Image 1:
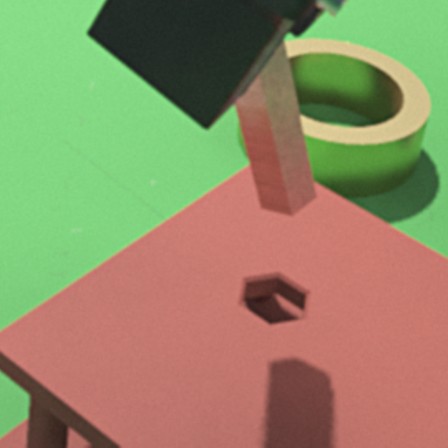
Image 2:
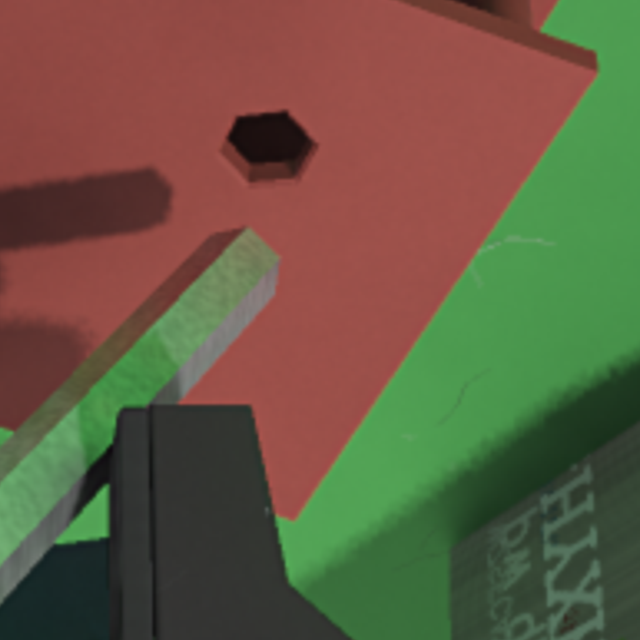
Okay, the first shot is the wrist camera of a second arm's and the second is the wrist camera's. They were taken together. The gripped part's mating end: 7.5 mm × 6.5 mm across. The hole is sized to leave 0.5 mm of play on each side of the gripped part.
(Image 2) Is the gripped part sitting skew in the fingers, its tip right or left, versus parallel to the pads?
right
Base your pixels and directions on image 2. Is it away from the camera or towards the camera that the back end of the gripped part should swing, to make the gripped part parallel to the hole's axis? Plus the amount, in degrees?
away, 10°
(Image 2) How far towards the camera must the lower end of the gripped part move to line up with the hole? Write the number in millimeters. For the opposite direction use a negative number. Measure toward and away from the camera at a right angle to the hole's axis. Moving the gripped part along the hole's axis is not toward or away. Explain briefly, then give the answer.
Image 2: tip at [244, 262], hole at [266, 150]
Image 1: tip at [286, 191], hole at [274, 297]
Let g be the gap along the axis, d the offset away from image 2's camera, and s the offset to the right in image 2
s ≈ -0.9 mm
In image 2 it looks 9.4 mm out along the axis: 0.6 g + 0.8 d = 9.4
In image 1 it looks 11.9 mm out along the axis: 0.75 g - 0.13 d + 0.65 s = 11.9
Solving: g = 16.5 mm, d = -0.7 mm
Answer: -0.7
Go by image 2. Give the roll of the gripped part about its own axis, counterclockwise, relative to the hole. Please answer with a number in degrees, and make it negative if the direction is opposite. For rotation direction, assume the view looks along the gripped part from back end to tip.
17
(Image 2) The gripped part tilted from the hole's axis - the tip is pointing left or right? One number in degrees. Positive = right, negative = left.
22
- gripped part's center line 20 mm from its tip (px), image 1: [260, 81]
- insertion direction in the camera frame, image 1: [-0.07, 0.88, 0.47]
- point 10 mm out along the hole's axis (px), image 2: [259, 220]
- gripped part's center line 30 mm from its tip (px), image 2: [71, 446]
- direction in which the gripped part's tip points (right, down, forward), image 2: [0.51, -0.54, 0.67]
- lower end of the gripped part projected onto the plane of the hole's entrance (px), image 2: [256, 143]
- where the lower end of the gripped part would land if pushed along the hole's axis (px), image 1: [267, 300]
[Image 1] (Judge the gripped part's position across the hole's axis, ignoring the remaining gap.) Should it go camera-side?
No.
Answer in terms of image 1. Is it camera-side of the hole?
Yes.
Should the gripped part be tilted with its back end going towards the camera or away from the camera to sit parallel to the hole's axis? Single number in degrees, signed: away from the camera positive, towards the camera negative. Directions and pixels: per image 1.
20
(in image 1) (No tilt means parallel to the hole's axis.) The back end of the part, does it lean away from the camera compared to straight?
No
